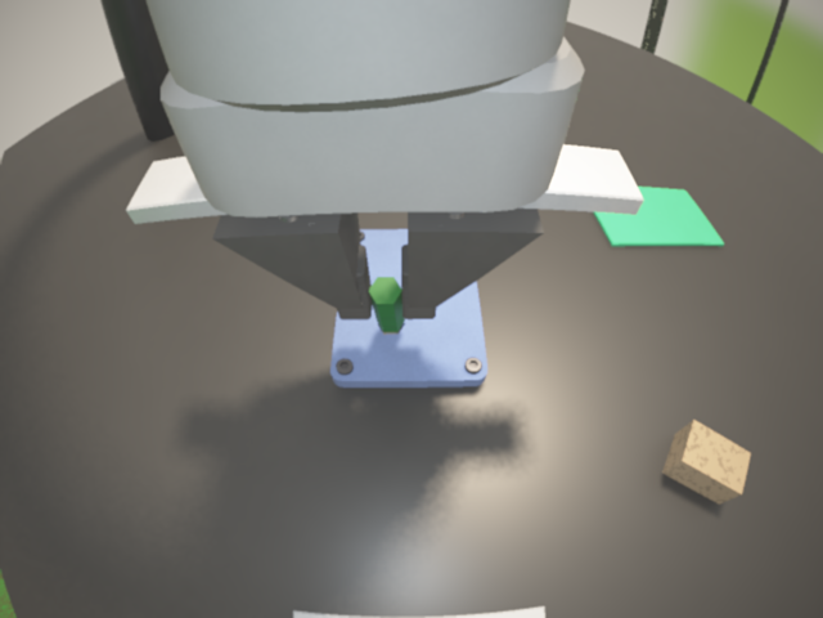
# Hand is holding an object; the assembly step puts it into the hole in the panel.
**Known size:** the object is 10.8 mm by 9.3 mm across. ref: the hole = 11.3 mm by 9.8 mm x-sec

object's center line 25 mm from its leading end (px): (386, 295)
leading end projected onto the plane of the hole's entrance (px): (391, 330)
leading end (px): (390, 320)
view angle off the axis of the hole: 35°
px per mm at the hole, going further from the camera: 2.1
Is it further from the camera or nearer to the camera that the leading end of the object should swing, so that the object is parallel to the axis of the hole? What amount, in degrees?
nearer, 16°
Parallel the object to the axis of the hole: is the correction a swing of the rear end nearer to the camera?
no
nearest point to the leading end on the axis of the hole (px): (390, 314)
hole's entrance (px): (391, 324)
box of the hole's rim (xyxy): [377, 314, 404, 334]
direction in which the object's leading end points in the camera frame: [0.01, 0.36, 0.93]
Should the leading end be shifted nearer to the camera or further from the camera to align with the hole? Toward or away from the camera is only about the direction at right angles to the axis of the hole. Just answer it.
further
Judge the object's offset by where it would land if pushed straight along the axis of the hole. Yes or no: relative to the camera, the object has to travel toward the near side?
No
